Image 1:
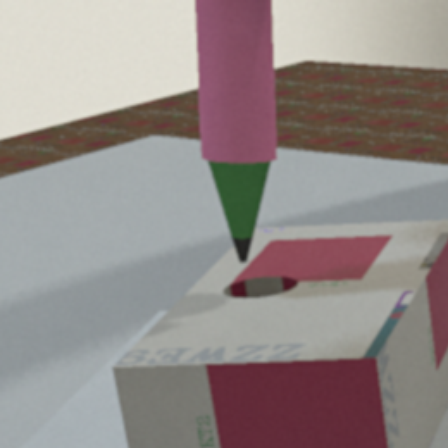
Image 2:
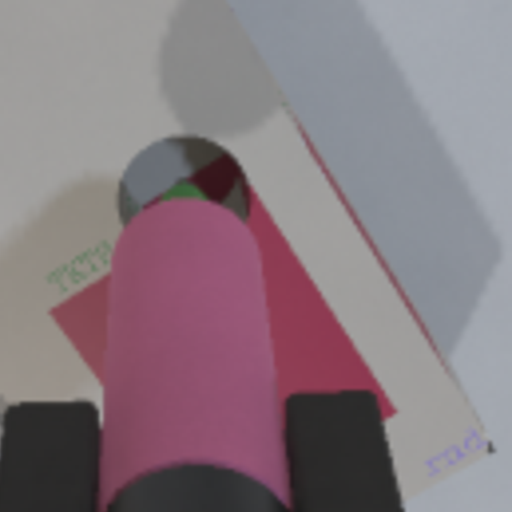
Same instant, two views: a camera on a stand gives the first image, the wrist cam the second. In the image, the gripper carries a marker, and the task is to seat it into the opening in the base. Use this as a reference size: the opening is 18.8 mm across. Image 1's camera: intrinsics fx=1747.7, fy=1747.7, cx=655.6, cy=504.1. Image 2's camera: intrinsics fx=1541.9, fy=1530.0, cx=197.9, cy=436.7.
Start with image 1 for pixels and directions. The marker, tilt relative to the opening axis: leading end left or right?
left

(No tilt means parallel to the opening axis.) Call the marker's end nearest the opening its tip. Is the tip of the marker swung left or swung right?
It's swung left.

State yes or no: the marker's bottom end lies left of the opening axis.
yes

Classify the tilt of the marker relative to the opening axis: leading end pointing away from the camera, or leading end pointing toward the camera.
toward

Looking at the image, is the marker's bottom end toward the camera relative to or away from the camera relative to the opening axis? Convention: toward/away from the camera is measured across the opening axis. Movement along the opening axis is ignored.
toward

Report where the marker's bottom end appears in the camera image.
[243, 262]

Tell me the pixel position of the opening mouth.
[260, 287]

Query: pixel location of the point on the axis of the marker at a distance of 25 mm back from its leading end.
[239, 160]

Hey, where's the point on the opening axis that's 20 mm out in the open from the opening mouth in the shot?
[248, 209]

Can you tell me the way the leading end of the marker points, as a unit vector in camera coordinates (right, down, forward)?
[-0.03, 0.95, 0.30]

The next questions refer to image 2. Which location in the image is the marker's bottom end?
[182, 183]

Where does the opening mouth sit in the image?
[184, 201]

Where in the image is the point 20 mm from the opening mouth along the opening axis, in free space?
[188, 242]

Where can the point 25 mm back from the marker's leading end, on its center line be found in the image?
[186, 265]

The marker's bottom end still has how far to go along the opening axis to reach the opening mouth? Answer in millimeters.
8 mm

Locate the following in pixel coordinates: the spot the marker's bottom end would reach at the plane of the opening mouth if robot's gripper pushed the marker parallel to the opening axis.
[181, 169]

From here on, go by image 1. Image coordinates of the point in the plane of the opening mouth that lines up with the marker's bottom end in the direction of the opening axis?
[248, 292]
